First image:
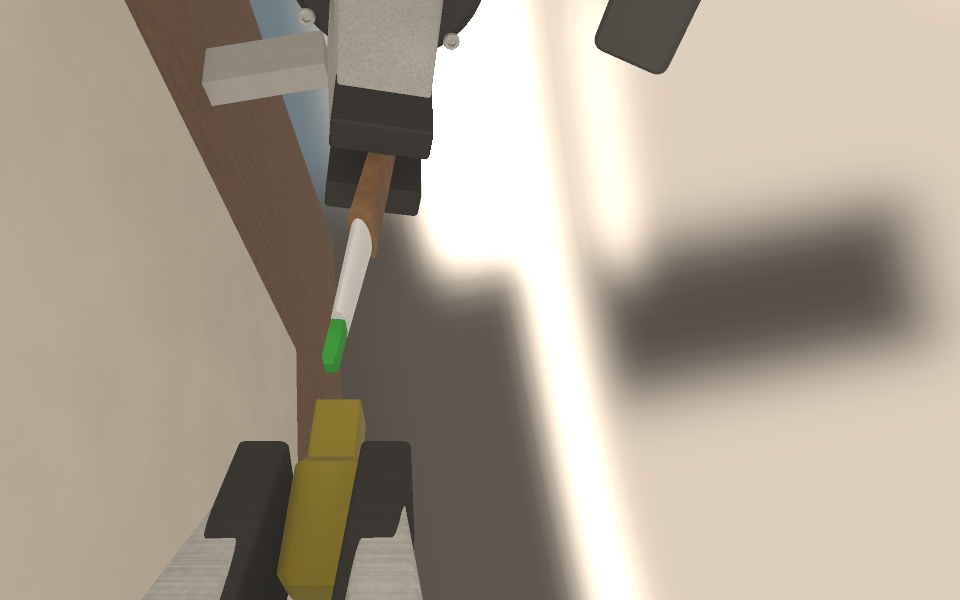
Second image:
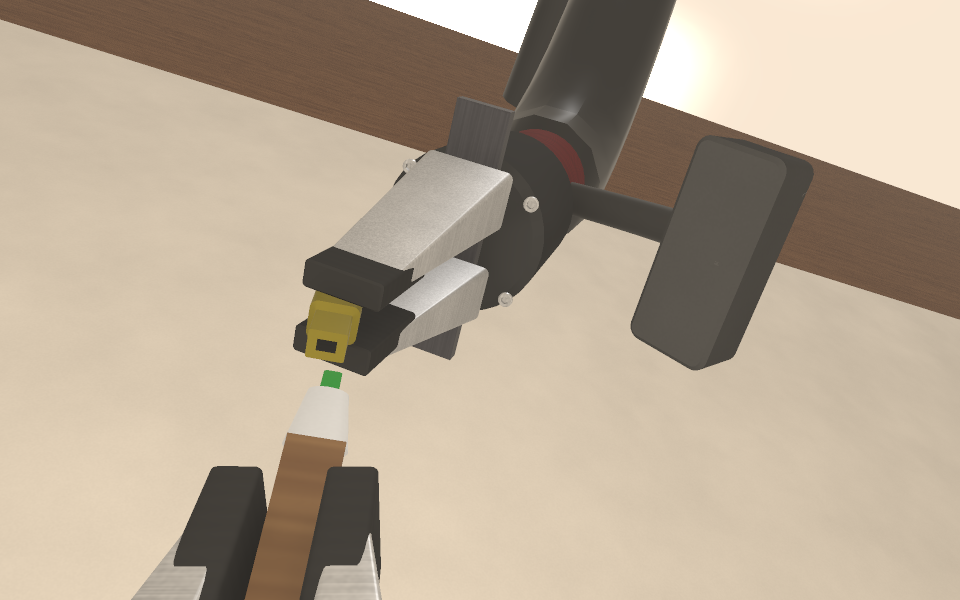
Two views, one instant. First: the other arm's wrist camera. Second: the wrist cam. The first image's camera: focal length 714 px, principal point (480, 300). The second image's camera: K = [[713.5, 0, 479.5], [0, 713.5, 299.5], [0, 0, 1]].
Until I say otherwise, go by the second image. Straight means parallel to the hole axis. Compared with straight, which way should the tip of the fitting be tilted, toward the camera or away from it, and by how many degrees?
Toward the camera, 5°
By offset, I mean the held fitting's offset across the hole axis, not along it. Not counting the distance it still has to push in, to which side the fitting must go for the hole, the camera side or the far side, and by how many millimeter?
To the camera side, 2 mm.
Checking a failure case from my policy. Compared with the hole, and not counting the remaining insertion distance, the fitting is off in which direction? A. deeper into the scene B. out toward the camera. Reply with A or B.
A
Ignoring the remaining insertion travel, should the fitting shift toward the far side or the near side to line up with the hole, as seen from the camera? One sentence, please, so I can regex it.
It should shift toward the near side.
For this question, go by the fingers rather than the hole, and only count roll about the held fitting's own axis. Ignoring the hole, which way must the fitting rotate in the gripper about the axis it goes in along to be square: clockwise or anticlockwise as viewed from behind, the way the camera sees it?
anticlockwise
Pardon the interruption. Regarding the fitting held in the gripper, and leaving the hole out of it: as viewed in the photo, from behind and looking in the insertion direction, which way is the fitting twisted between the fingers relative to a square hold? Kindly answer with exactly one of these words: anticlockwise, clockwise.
clockwise
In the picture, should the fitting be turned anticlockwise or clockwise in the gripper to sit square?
anticlockwise
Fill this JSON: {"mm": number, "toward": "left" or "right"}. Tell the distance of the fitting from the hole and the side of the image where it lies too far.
{"mm": 3, "toward": "right"}
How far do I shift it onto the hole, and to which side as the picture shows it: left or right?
3 mm to the left
